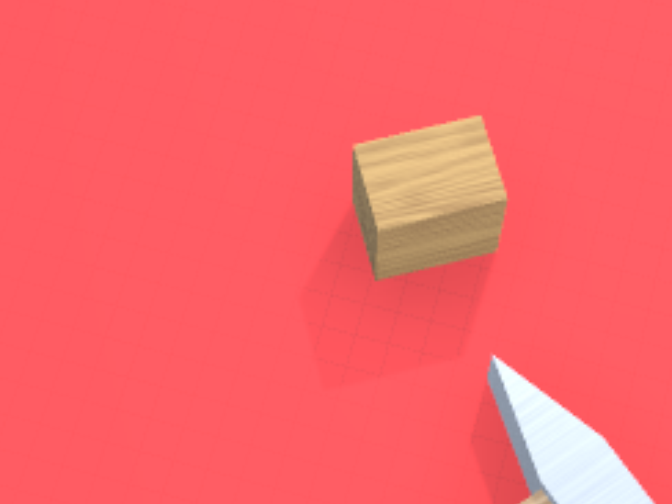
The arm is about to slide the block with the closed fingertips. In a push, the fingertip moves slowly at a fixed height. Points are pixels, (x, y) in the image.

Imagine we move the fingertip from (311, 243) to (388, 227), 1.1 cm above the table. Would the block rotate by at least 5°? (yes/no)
no
